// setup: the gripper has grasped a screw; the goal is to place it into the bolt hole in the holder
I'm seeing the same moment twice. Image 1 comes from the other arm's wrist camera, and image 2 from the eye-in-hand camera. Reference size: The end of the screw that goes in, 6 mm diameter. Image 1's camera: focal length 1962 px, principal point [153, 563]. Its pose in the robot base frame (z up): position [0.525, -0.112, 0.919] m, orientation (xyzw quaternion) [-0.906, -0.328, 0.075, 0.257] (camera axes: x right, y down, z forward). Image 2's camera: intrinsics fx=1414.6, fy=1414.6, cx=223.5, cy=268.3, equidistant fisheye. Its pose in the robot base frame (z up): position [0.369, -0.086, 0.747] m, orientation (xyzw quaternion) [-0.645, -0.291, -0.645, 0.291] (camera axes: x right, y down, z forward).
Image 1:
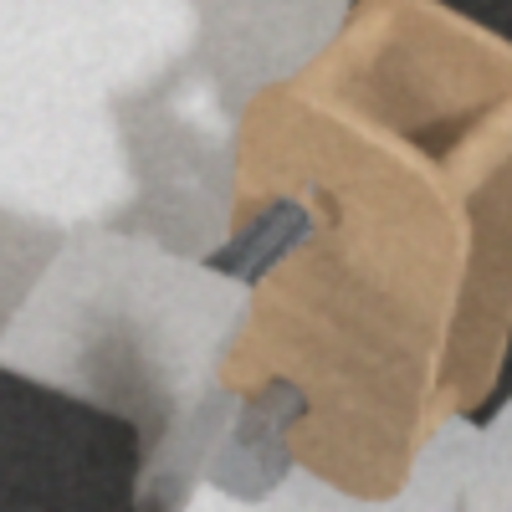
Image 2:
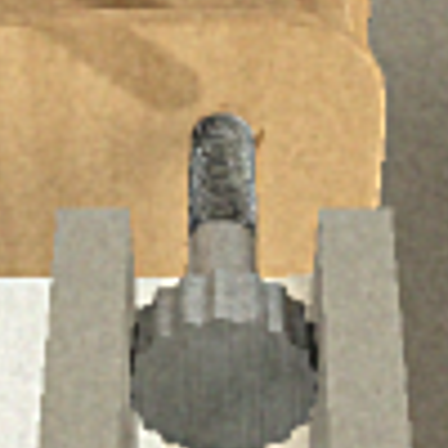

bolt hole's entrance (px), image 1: [318, 204]
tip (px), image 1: [295, 215]
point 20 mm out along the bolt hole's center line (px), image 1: [210, 308]
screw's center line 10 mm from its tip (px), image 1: [239, 264]
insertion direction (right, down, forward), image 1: [0.63, -0.65, 0.42]
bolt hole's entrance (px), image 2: [229, 131]
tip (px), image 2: [221, 137]
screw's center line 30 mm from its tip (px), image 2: [223, 359]
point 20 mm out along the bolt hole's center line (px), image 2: [229, 273]
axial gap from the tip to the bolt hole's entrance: 2.6 mm
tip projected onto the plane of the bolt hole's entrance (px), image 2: [221, 121]
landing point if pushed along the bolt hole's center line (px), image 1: [309, 202]
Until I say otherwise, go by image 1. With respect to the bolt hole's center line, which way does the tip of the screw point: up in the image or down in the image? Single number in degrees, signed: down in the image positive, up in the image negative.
+2
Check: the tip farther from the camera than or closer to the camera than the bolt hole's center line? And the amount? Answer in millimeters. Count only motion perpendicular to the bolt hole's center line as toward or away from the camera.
farther, 1.1 mm
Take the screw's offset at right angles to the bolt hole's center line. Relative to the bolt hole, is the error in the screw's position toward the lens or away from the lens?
Away from the lens
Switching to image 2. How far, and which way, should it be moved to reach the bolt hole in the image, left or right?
0.7 mm right
